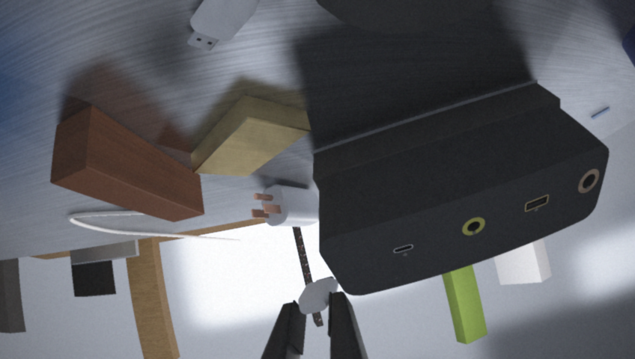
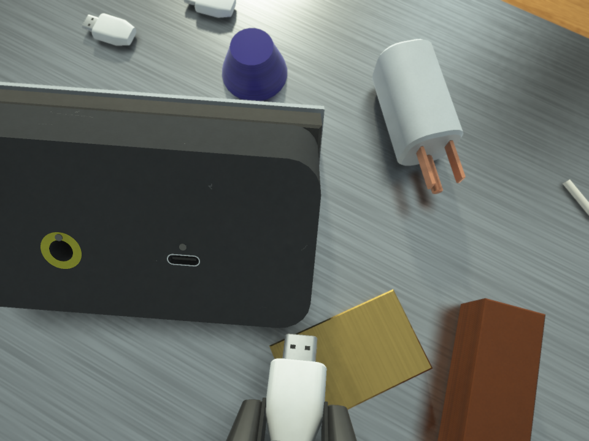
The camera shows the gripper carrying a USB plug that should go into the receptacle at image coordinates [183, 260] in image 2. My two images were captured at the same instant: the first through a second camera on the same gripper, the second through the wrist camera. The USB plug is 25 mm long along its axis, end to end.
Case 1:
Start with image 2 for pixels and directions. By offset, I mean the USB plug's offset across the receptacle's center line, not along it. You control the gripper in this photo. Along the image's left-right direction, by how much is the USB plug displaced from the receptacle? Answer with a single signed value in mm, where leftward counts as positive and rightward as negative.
-35 mm
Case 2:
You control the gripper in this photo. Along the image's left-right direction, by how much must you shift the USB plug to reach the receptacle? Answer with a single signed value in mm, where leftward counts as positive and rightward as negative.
+35 mm
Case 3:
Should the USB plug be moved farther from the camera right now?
No
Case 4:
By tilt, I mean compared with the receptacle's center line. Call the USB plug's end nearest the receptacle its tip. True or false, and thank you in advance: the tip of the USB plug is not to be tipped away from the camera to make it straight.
False
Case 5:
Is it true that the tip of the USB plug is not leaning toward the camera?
No
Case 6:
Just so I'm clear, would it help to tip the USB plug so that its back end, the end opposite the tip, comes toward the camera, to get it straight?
Yes
